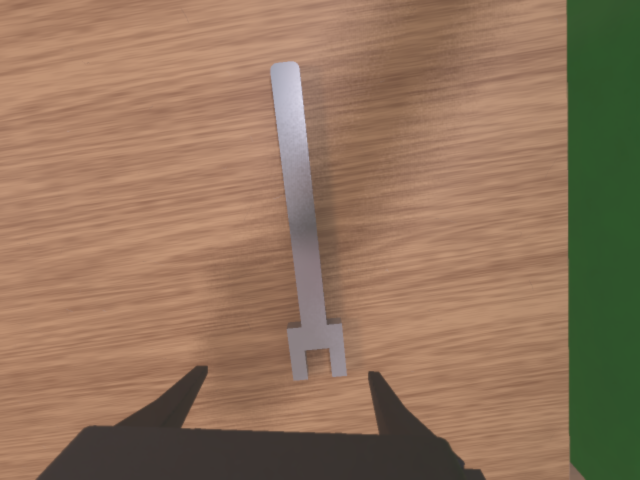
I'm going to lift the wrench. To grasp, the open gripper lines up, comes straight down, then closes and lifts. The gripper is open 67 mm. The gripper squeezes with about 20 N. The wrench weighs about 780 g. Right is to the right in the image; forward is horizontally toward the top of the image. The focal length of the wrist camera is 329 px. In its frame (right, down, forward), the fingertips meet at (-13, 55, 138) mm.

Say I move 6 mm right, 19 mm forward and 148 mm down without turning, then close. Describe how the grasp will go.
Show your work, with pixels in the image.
Open fingertips: (271, 249) and (350, 251)
Their height above the table: 23 mm
Way in: clear.
Between the pads: nothing. They close 9 mm short of it.
Answer: The fingers miss it, and close on air.

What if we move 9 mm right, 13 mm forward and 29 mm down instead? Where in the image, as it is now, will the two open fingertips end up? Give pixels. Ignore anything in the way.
(243, 311) and (377, 316)

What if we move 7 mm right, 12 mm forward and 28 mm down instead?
(239, 314) and (374, 319)

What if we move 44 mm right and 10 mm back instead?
(313, 390) and (470, 395)

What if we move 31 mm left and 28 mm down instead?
(164, 337) and (298, 342)
